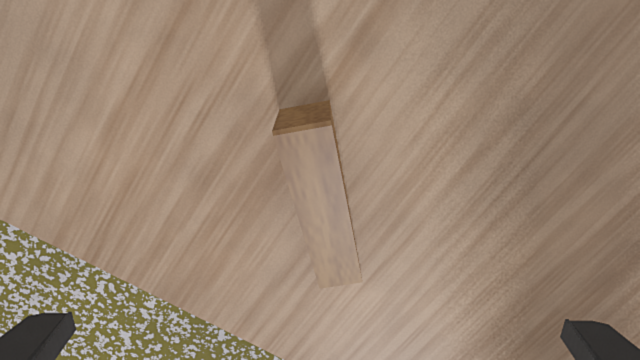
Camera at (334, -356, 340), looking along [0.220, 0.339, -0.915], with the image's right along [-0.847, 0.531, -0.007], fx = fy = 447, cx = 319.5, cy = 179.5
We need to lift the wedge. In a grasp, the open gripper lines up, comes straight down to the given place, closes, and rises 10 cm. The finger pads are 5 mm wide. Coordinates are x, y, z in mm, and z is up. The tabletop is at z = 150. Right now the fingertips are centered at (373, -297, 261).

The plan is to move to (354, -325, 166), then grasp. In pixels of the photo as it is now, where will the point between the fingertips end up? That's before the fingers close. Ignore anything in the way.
(323, 84)

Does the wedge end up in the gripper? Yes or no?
No

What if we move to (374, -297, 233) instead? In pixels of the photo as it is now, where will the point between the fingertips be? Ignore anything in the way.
(315, 255)
